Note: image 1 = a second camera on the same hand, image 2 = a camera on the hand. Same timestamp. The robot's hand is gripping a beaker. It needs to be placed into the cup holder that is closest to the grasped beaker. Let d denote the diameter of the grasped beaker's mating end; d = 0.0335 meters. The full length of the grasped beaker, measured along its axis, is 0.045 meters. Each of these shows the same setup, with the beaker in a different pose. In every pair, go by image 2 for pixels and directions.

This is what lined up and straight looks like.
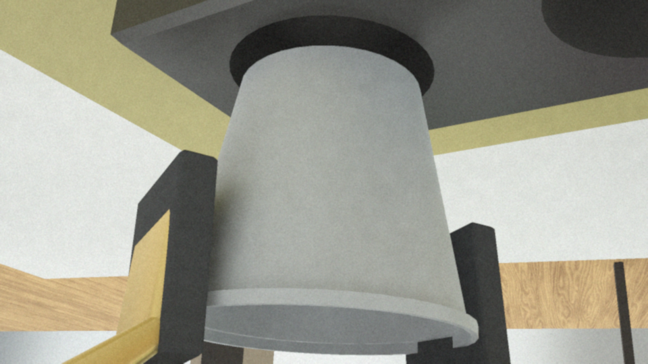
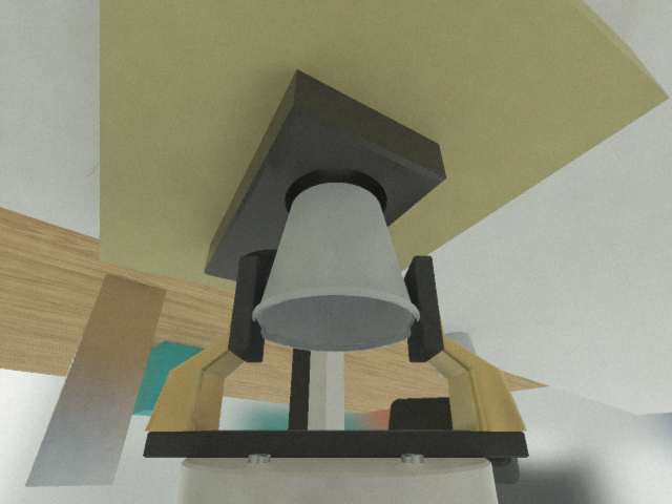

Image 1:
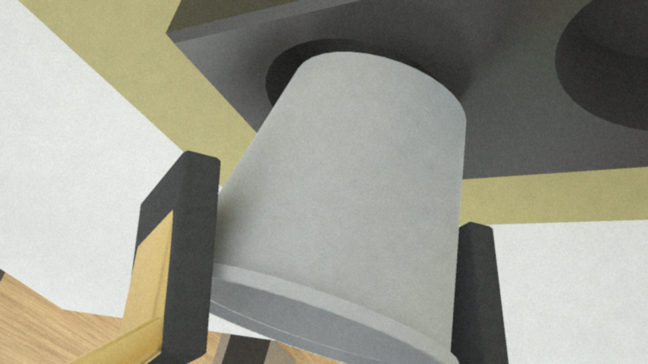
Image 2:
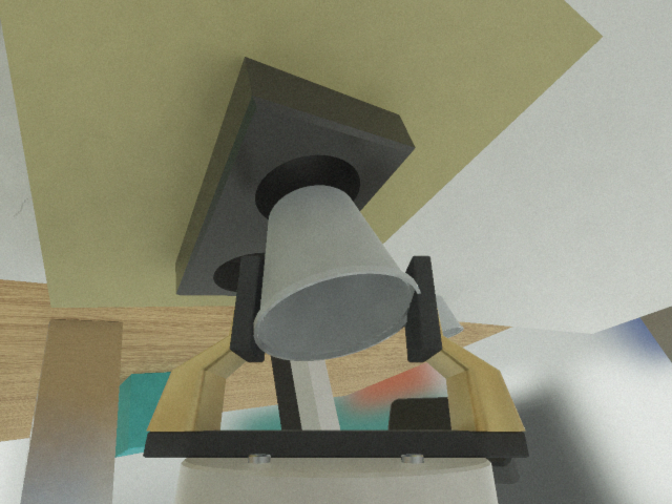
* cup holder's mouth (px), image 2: [309, 195]
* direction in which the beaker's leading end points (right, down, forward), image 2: [-0.23, -0.76, 0.61]

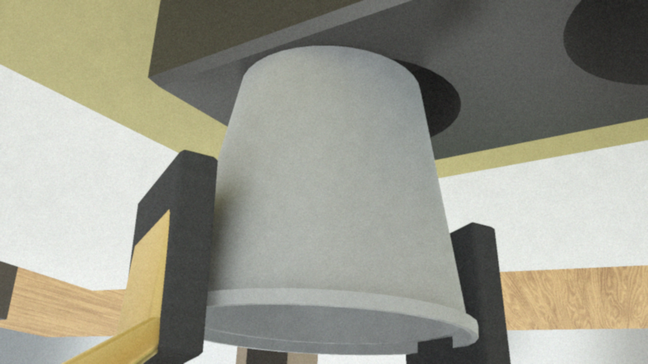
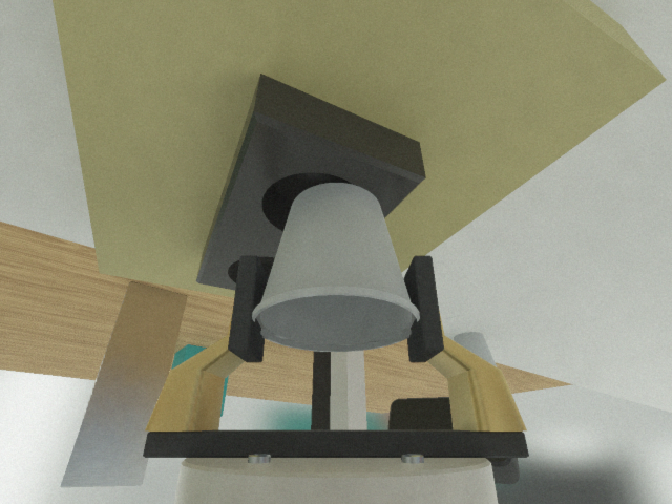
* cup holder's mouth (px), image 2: [314, 210]
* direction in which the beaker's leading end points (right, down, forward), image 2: [0.00, -0.85, 0.52]

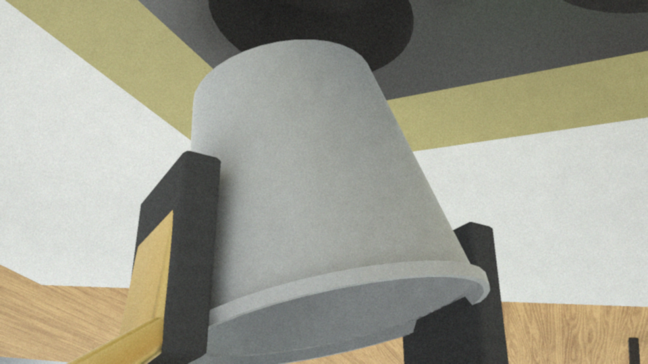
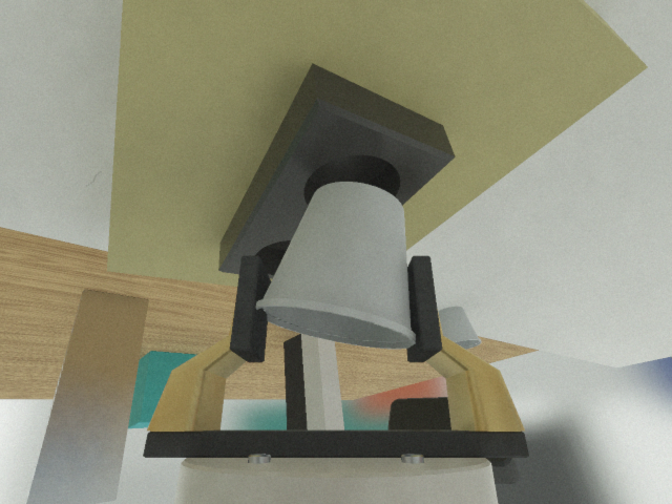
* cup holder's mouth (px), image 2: [352, 191]
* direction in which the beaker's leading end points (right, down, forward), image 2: [0.20, -0.91, 0.37]
